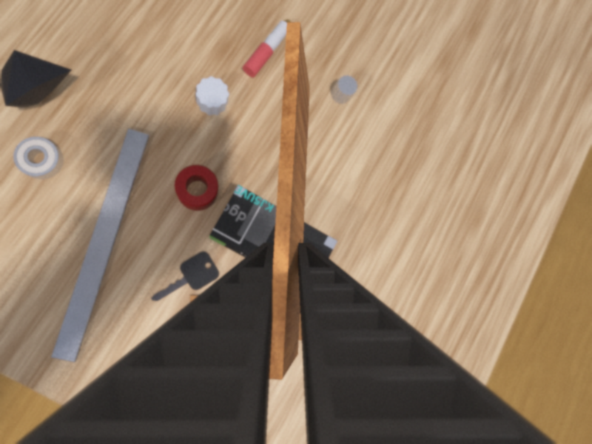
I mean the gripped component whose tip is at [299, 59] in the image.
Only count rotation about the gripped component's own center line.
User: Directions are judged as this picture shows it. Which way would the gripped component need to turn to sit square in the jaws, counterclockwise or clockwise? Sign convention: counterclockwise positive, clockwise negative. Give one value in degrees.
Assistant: -7
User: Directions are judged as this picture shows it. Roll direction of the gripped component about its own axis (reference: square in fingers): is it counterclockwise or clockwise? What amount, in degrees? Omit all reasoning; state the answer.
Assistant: Counterclockwise, 7 degrees
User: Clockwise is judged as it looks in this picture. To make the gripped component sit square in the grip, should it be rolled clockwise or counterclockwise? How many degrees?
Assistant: Clockwise, 7 degrees
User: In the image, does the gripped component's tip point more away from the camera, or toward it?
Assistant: Away
